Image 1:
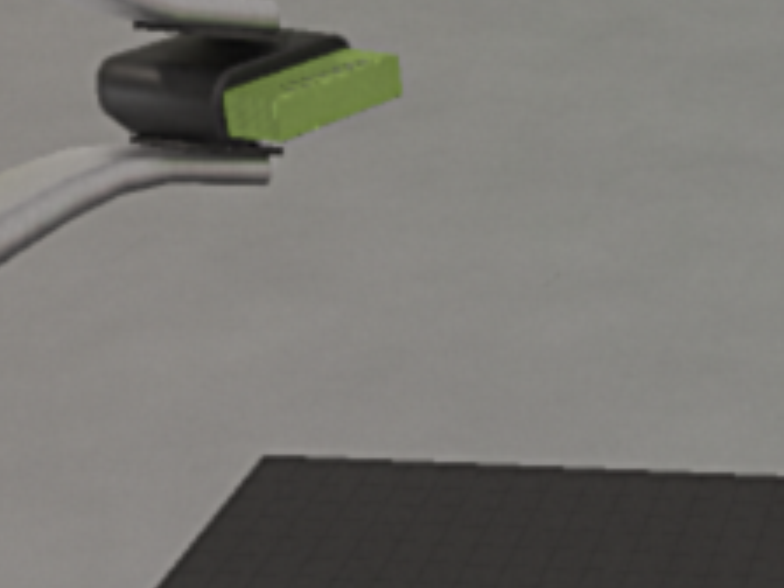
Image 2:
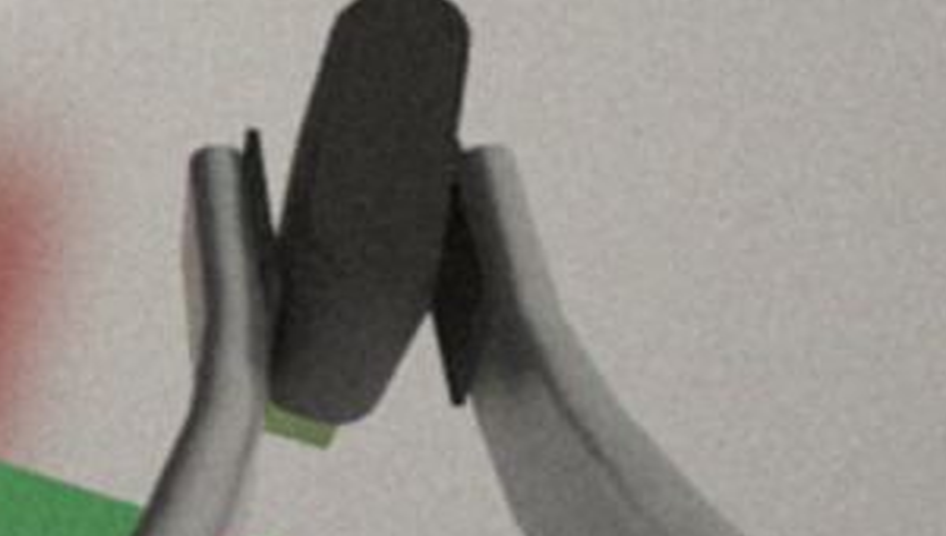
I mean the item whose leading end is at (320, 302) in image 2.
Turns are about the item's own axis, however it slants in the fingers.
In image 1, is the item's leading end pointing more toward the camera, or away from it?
toward
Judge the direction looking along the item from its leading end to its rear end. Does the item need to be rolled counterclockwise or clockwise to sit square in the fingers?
clockwise
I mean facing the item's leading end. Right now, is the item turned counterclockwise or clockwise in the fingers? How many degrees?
counterclockwise, 17°
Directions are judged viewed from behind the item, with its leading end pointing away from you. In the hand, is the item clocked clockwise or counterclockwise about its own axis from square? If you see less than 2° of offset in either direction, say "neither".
clockwise
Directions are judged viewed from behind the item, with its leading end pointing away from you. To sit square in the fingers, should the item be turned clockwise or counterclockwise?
counterclockwise
